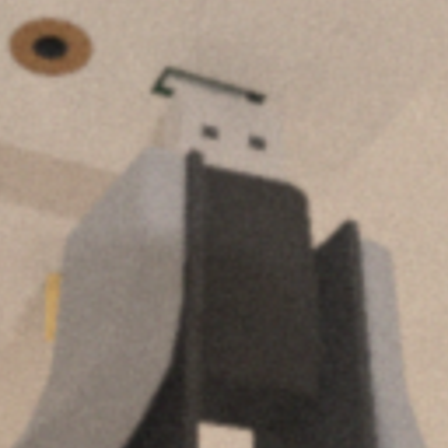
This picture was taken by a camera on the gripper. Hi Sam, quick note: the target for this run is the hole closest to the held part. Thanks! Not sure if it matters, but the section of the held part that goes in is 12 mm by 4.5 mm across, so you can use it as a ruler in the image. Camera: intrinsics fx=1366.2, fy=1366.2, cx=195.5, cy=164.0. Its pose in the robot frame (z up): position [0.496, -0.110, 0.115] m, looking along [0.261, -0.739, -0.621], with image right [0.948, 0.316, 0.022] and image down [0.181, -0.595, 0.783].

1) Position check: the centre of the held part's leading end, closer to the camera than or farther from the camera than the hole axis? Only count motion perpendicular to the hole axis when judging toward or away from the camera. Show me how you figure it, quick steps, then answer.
Leading end at (223, 109), hole at (208, 94)
Gap along the axis ≈ 3.3 mm
Pushed straight in, it lands at (222, 86)
Its miss has a component of 6.9 px closer to the camera
Scale that way ≈ 6.1 px/mm
Offset = 6.9 / 6.1 = 1.1 mm
Final answer: closer
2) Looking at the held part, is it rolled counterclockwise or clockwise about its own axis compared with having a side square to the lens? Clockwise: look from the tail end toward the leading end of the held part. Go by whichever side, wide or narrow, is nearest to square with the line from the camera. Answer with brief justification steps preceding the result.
Across its leading end, its midline runs from (170, 97) to (275, 121)
Square to the camera, that would run from (167, 112) to (279, 106)
So it's rolled about 24° clockwise
Final answer: clockwise
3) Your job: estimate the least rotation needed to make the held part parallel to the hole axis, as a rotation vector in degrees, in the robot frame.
[0, 0, 0]
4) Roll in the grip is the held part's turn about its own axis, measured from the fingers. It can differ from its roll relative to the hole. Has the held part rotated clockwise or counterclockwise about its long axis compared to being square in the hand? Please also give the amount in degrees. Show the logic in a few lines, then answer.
Across its leading end, its midline runs from (170, 97) to (275, 121)
Square in the fingers, that would run from (175, 90) to (269, 127)
So it's rolled about 11° counterclockwise
Final answer: 11 deg counterclockwise
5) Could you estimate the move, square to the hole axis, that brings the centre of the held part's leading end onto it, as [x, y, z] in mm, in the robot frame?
[-1.0, -1.6, 0.0]
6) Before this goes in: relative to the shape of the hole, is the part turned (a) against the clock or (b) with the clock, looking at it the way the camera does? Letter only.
a
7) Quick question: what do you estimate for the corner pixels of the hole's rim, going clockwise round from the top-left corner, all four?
(166, 65), (268, 95), (249, 121), (148, 92)
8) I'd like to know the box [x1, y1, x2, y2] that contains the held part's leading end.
[163, 84, 283, 134]
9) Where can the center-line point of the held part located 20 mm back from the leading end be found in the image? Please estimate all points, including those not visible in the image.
(231, 264)
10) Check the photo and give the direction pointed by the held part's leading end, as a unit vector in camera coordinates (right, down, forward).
[-0.03, -0.78, 0.62]
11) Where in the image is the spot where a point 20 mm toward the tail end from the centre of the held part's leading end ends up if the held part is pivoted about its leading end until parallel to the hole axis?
(230, 264)
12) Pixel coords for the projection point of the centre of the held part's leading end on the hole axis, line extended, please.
(209, 117)
